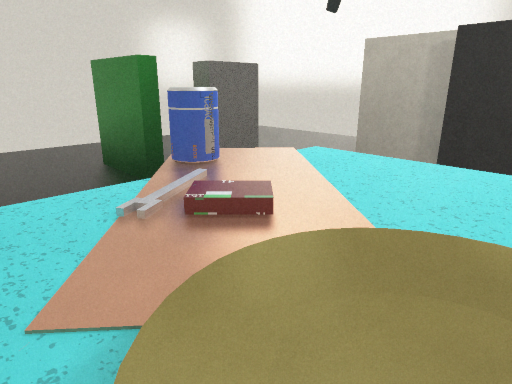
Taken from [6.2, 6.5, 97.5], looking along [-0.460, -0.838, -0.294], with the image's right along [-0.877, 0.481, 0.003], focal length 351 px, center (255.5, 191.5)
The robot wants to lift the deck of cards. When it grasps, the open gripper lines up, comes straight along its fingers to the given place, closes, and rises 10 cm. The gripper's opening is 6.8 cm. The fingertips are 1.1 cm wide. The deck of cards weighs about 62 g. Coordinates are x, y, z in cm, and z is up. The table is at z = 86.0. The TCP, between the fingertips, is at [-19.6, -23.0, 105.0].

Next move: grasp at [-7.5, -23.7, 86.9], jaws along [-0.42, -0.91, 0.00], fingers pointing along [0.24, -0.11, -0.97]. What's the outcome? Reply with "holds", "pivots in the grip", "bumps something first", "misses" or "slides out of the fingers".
holds
